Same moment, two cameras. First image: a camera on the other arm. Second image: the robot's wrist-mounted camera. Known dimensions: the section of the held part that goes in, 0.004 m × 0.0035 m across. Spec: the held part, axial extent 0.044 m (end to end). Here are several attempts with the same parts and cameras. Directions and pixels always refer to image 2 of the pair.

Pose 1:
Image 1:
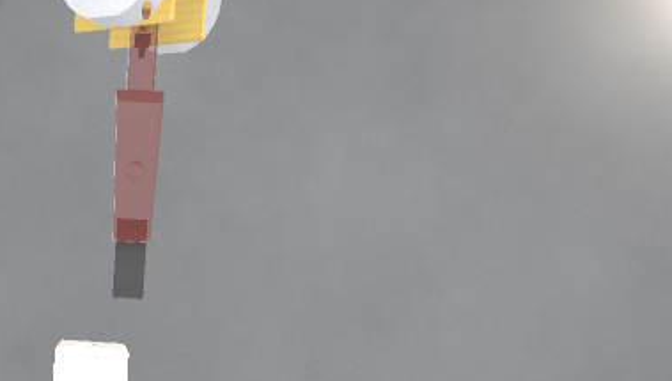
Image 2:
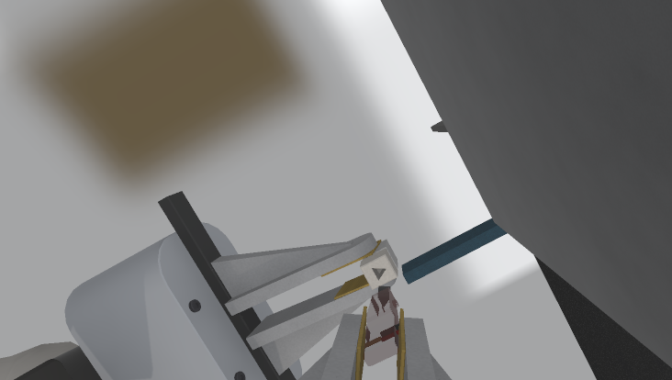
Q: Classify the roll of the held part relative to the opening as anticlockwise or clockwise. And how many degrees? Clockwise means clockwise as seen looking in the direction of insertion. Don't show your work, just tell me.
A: clockwise, 1 degree
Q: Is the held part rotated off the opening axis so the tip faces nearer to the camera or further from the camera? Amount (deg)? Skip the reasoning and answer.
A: 0 degrees
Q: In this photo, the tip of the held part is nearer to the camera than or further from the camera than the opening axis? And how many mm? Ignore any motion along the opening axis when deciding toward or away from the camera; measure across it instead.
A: further, 4 mm
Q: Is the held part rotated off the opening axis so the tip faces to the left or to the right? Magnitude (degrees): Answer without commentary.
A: 0 degrees
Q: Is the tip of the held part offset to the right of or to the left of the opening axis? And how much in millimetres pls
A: right, 2 mm

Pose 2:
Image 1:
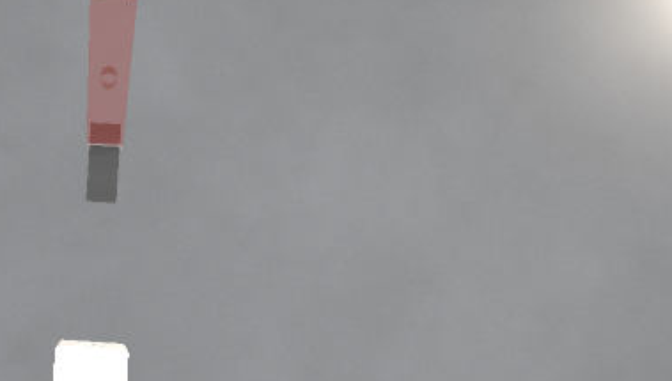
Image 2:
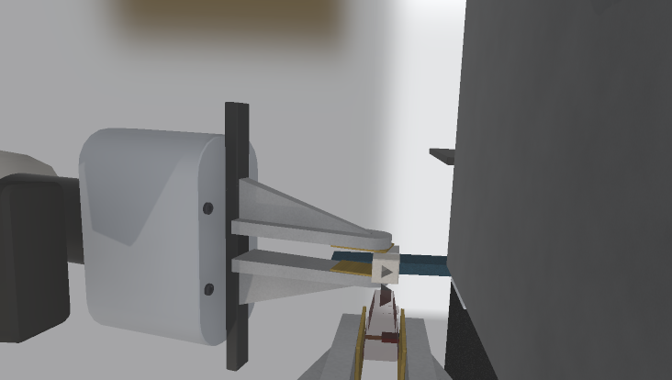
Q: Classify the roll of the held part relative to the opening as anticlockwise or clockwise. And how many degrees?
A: 0 degrees
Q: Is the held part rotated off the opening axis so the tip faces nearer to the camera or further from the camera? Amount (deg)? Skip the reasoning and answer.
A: 0 degrees
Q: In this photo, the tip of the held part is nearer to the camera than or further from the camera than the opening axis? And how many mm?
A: 0 mm
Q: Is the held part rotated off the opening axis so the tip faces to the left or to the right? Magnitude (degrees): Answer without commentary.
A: 0 degrees
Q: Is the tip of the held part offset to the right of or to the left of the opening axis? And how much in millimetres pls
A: 0 mm

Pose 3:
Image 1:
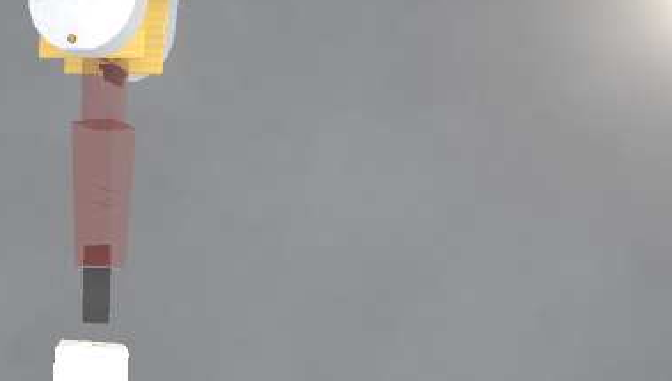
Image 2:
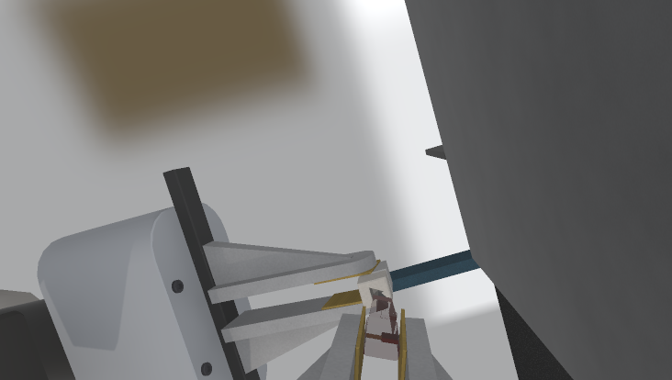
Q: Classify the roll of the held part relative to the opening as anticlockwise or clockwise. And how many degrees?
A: clockwise, 26 degrees
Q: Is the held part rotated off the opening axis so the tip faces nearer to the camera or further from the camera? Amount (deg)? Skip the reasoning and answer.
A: further, 3 degrees
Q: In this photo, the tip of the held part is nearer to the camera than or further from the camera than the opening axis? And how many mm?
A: 0 mm
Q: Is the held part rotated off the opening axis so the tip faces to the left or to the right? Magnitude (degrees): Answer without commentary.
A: left, 1 degree
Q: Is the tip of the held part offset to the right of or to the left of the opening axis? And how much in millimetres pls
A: right, 2 mm
